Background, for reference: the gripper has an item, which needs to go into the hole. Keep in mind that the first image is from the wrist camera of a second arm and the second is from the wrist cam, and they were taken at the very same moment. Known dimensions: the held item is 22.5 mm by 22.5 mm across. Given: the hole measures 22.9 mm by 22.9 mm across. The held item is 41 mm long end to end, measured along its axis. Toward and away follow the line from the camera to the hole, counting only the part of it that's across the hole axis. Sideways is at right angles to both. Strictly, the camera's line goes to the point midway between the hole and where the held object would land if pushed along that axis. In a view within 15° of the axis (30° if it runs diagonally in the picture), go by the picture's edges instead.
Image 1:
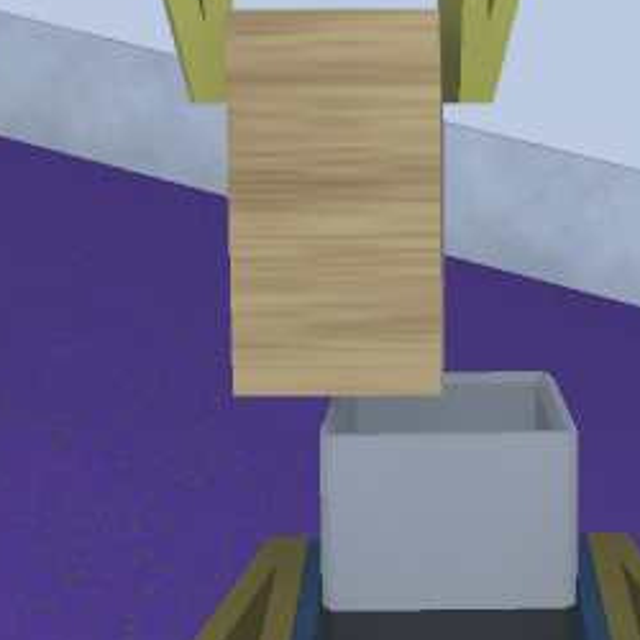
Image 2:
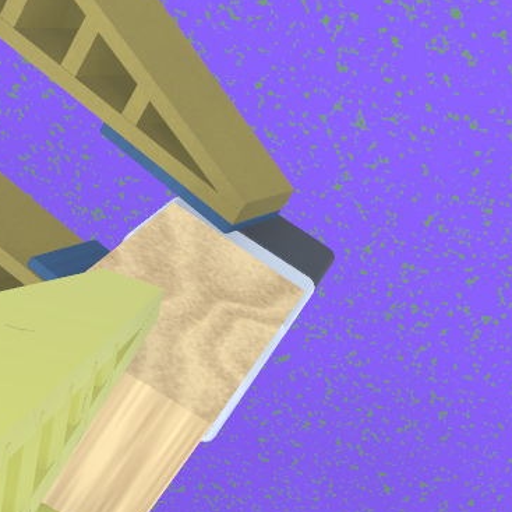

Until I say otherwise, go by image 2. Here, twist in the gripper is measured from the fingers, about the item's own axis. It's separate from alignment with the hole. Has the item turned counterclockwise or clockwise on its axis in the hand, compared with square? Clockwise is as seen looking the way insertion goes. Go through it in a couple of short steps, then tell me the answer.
Across its tip, its midline runs from [137, 258] to [267, 343]
Square in the fingers, that would run from [130, 277] to [276, 325]
So it's rolled about 18° clockwise
=> clockwise
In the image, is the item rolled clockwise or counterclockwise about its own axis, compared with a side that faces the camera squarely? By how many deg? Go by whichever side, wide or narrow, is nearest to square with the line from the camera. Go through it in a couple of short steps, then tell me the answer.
Across its tip, its midline runs from [137, 258] to [267, 343]
Square to the camera, that would run from [142, 252] to [262, 349]
So it's rolled about 7° counterclockwise
=> counterclockwise, 7 degrees
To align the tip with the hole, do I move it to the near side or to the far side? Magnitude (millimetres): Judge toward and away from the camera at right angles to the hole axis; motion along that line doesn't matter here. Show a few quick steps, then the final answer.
Image 2: tip at [204, 301], hole at [170, 343]
Image 1: tip at [348, 370], hole at [447, 399]
Let g be the gap along the axis, d the offset away from image 2's camera, and s the offset to the right in image 2
s ≈ -0.5 mm
In image 2 it looks -7.9 mm out along the axis: 0.55 g + 0.83 d = -7.9
In image 1 it looks 3.5 mm out along the axis: 0.96 g - 0.03 d + 0.26 s = 3.5
Solving: g = 3.4 mm, d = -11.8 mm
=> far side, 11.8 mm
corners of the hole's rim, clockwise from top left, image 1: [356, 376], [535, 375], [555, 427], [341, 429]
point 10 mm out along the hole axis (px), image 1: [447, 315]
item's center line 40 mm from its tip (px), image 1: [343, 28]
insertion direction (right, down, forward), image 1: [0.00, 1.00, 0.09]
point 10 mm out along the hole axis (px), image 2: [145, 371]
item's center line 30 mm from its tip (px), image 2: [120, 393]
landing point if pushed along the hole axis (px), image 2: [211, 293]
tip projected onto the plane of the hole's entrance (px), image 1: [348, 398]
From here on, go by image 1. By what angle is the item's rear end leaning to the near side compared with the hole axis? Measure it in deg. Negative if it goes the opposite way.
0
